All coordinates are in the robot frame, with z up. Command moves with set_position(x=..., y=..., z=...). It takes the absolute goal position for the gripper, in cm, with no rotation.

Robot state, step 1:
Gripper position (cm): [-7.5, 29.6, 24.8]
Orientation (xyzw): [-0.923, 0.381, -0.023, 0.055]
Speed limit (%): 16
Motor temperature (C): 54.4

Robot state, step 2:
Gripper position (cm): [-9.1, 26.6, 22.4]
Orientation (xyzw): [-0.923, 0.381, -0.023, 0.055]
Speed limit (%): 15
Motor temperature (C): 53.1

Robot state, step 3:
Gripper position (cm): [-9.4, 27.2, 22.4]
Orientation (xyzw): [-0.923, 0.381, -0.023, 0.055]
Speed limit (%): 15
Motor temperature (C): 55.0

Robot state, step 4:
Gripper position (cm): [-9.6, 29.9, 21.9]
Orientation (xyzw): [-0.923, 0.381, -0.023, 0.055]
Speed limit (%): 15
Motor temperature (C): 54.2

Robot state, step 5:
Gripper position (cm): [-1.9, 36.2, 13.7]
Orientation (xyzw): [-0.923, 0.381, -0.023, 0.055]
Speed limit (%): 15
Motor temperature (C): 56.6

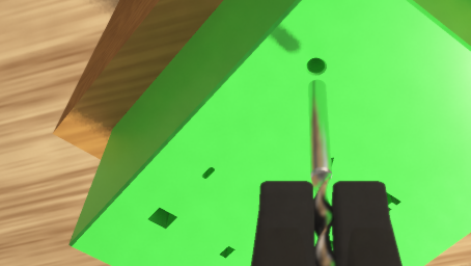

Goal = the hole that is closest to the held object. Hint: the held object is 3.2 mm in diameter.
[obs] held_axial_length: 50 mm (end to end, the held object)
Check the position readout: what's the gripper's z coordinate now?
13.7
